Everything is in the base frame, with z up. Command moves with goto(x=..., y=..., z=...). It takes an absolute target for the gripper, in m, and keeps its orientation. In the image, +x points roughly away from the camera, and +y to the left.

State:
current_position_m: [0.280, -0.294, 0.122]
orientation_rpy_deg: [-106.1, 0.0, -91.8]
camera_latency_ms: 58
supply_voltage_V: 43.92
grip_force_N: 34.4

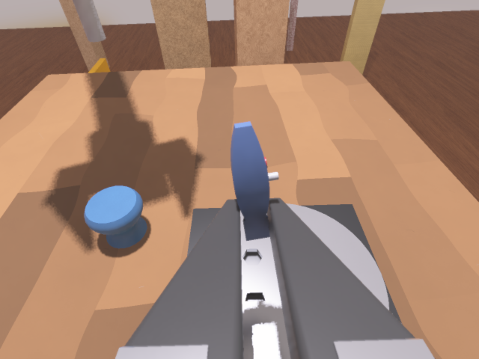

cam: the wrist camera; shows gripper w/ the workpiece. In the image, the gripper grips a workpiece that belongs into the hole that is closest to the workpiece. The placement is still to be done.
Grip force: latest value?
34.4 N

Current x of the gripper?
0.280 m

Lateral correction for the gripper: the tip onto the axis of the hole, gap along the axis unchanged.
goto(x=0.280, y=-0.294, z=0.122)
